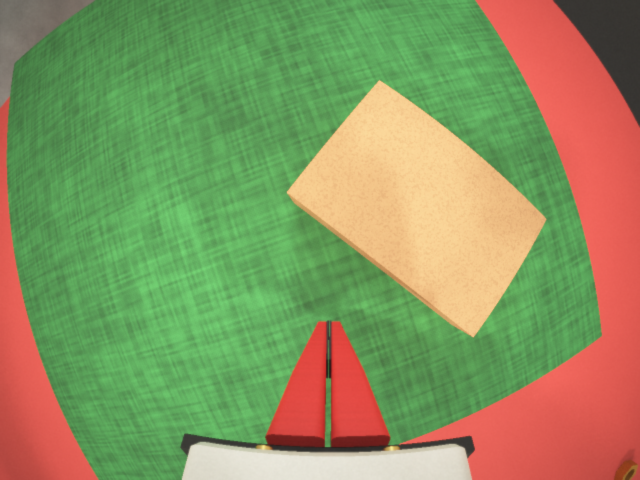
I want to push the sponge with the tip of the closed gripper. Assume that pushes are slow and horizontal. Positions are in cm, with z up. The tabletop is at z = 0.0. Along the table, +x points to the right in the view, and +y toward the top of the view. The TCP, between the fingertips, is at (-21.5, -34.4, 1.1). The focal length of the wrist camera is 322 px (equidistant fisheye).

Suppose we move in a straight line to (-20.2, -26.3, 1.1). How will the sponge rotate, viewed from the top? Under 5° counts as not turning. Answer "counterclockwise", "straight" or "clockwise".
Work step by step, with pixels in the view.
The push goes from (329, 330) to (358, 138).
In the view, it goes mostly up.
The center of mass is at (422, 209).
The push's line passes left of the center of mass.
Pushing up, left of the center of mass, turns it clockwise.
Answer: clockwise

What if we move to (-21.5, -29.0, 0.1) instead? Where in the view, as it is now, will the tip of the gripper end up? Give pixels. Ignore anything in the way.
(329, 204)

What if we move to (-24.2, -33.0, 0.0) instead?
(268, 292)

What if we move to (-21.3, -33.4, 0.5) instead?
(332, 305)

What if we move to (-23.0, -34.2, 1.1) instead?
(292, 325)
